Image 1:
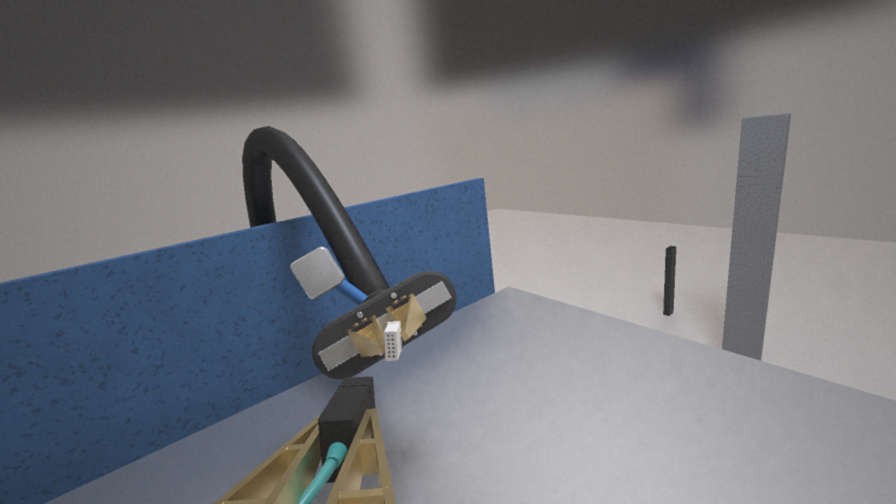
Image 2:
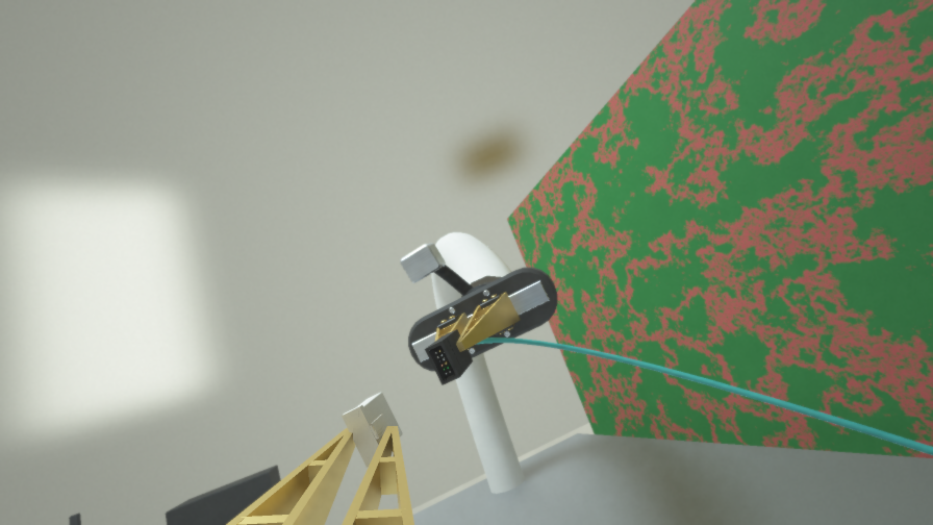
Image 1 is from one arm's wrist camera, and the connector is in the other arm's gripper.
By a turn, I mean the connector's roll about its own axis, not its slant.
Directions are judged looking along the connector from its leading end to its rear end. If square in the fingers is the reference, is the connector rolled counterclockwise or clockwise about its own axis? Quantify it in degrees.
clockwise, 26 degrees

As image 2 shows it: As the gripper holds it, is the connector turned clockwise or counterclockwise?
counterclockwise

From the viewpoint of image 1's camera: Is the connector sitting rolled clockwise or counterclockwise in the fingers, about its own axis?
clockwise

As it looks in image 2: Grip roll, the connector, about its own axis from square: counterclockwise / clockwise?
counterclockwise
